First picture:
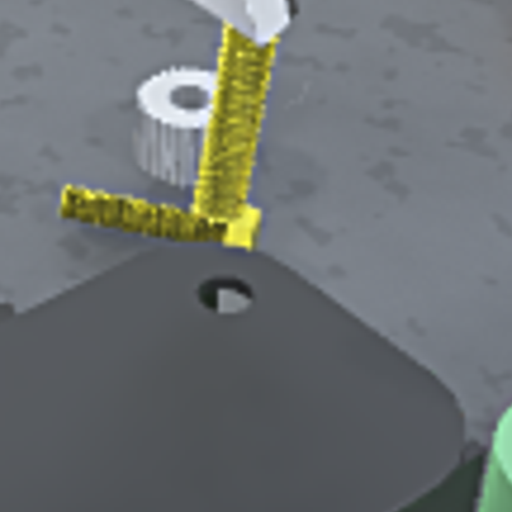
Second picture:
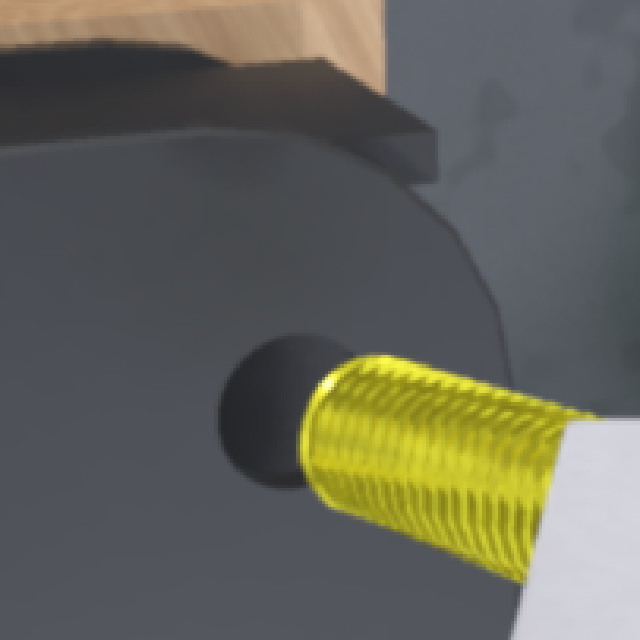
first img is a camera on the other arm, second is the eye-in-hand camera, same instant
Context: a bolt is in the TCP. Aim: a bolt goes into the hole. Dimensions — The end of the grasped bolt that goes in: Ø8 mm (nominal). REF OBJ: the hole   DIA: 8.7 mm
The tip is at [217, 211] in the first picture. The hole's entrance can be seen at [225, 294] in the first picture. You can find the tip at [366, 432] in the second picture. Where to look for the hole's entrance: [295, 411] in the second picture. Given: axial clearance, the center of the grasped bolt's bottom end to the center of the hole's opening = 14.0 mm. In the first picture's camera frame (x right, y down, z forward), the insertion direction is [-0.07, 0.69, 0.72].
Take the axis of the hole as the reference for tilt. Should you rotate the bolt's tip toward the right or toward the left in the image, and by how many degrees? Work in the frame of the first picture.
Toward the right, 6°
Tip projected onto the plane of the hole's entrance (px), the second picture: [295, 355]
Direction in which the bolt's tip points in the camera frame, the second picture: [-0.59, 0.01, 0.81]
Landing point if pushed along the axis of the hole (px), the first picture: [212, 283]
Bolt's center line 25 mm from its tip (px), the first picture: [247, 54]

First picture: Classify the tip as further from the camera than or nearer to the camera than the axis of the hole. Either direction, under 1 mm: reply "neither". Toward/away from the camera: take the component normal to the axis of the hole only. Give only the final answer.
Further
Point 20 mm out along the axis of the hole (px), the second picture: [401, 533]

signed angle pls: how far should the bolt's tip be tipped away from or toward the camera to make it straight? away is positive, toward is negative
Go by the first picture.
+13°
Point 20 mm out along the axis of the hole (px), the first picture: [233, 189]
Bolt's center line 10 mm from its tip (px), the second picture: [471, 469]
